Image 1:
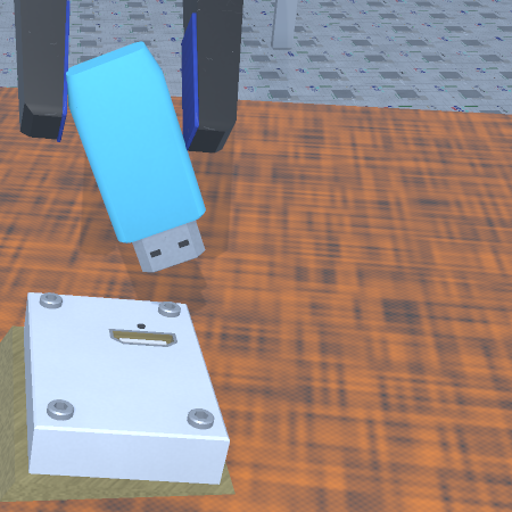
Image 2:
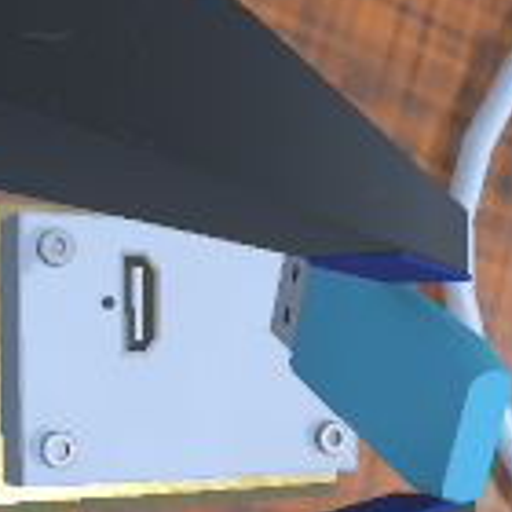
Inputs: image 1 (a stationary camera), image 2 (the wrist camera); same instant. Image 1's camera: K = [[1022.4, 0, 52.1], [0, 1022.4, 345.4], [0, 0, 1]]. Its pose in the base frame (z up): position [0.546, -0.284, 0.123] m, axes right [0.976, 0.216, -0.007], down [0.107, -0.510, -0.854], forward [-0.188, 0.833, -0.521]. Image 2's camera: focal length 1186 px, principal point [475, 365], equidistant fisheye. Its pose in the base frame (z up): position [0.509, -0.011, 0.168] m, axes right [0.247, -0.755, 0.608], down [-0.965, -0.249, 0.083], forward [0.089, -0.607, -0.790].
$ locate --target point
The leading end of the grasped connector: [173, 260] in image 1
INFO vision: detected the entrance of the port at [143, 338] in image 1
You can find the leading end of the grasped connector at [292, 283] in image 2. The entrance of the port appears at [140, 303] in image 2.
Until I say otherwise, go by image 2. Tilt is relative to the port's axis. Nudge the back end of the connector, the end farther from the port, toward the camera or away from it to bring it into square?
Away from it
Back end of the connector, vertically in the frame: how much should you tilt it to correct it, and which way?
26°, up
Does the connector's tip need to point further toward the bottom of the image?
Yes
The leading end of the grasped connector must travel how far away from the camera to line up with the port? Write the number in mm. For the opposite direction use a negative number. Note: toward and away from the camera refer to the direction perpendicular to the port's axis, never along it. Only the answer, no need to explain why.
-12.0
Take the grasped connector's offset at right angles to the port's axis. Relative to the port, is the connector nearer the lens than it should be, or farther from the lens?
Farther
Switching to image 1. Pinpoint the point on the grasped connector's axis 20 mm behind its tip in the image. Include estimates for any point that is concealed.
[145, 178]
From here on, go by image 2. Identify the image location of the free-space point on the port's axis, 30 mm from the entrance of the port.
[223, 286]
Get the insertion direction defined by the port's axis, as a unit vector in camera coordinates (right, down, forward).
[-0.61, 0.03, 0.79]
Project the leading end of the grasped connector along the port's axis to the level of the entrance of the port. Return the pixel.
[211, 298]
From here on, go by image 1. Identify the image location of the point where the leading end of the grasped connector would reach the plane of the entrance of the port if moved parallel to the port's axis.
[154, 365]
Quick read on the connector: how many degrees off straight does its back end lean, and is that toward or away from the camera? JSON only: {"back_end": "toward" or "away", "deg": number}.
{"back_end": "toward", "deg": 5}
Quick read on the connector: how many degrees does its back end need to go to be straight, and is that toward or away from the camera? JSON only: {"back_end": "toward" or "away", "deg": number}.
{"back_end": "away", "deg": 5}
